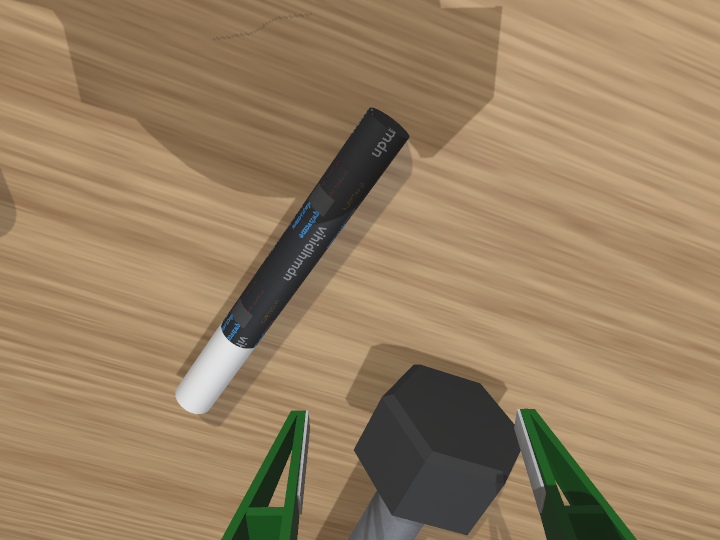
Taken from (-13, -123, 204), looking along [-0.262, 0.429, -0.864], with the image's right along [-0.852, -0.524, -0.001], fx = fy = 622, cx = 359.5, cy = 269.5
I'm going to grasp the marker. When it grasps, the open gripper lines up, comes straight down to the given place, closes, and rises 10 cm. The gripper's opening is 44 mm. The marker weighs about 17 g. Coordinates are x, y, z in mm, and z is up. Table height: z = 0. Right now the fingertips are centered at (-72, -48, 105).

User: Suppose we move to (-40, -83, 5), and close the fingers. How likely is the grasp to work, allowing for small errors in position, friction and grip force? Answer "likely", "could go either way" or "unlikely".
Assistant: unlikely

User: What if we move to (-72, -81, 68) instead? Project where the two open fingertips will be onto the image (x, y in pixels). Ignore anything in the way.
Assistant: (385, 227) and (567, 225)

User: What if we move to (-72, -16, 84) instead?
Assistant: (255, 441) and (421, 440)

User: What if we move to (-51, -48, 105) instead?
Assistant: (218, 379) and (433, 377)

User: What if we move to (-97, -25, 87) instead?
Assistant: (353, 464) and (518, 463)
